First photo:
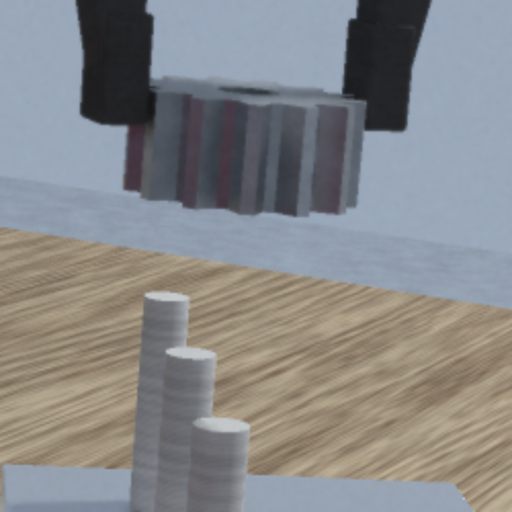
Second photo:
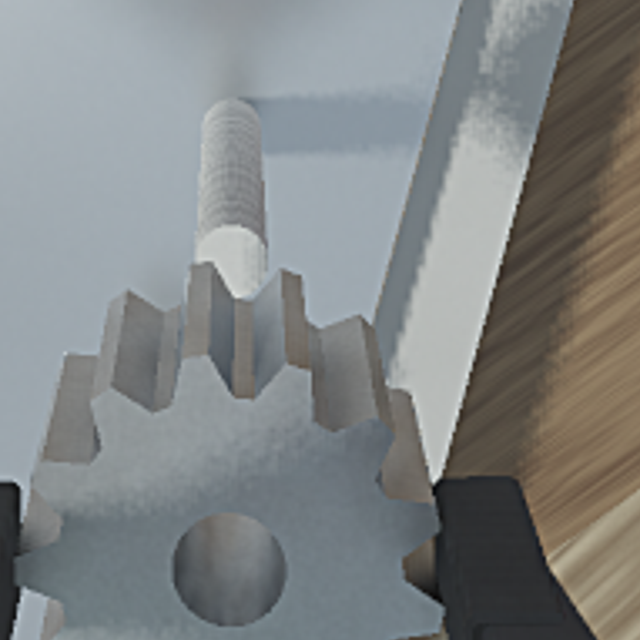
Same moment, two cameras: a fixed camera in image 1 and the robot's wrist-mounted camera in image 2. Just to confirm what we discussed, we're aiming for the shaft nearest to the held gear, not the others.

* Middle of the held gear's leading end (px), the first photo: [239, 196]
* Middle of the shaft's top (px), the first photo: [221, 424]
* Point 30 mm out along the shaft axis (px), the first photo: [235, 247]
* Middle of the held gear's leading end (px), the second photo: [230, 448]
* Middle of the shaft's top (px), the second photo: [231, 262]
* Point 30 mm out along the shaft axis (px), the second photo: [231, 396]
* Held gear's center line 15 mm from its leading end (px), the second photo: [229, 552]
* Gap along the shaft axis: 38.6 mm
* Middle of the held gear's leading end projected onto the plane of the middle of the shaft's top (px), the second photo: [230, 264]
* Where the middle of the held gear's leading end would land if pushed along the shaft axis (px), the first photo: [221, 424]
